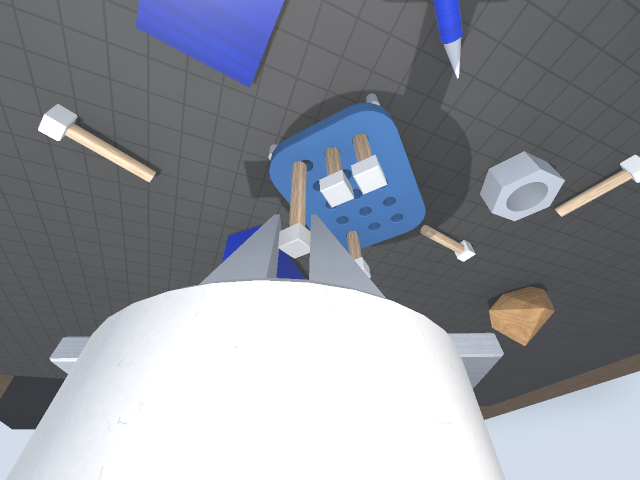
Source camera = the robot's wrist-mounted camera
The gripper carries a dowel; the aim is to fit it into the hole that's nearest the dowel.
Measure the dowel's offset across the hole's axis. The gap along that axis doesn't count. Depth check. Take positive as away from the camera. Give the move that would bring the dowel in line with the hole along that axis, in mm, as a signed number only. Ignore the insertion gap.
+1.4
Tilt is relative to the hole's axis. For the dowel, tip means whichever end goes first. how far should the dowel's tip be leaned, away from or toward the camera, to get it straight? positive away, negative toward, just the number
+7°
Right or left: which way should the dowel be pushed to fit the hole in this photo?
It should be pushed to the right.
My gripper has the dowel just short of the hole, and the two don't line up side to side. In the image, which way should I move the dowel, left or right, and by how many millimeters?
Right, 3.1 mm
